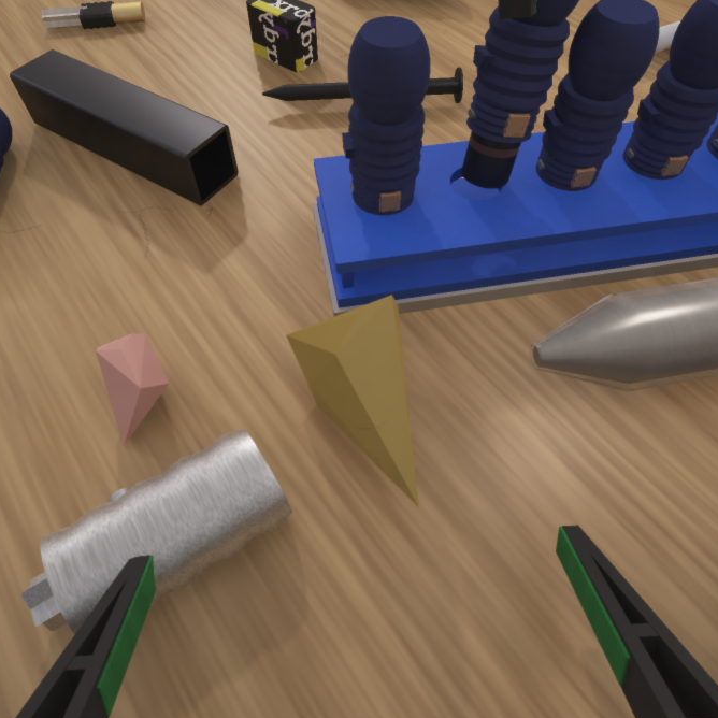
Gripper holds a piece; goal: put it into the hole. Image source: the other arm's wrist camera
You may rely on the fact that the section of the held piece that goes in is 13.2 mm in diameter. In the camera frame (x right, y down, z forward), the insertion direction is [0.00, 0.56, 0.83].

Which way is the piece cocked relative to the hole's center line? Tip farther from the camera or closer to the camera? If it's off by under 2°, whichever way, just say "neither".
Closer
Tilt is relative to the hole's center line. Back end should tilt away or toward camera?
toward
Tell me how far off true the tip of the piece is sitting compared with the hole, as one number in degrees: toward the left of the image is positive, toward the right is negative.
3°
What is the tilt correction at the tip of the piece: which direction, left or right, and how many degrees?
Right, 3°
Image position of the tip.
[484, 176]
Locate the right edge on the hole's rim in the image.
[502, 187]
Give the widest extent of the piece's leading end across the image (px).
46 px
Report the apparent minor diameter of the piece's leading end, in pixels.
22 px
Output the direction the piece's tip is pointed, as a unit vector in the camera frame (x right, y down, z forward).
[-0.11, 0.69, 0.72]
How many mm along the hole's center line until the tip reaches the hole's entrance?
2.5 mm
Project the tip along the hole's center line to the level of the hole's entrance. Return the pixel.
[482, 183]
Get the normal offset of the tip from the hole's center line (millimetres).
1.9 mm
